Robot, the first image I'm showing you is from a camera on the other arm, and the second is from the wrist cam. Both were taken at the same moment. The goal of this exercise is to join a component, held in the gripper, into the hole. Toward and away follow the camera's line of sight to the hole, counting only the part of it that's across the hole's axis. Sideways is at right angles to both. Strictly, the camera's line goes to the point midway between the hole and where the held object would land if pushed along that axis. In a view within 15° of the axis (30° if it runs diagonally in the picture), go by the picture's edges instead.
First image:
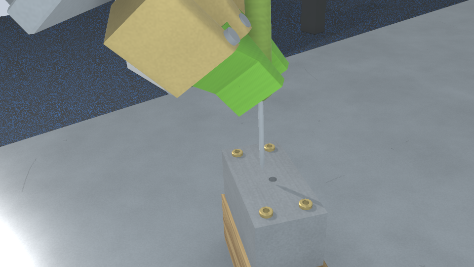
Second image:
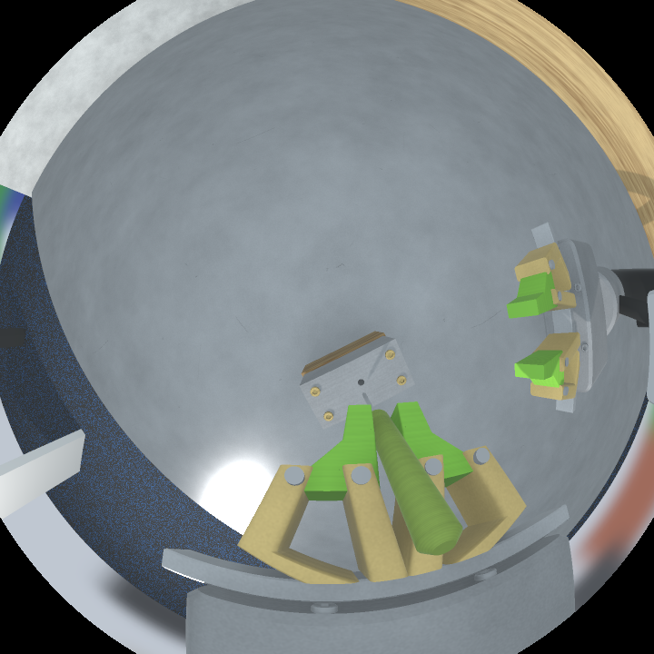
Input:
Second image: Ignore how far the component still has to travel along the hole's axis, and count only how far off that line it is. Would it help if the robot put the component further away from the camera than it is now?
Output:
No
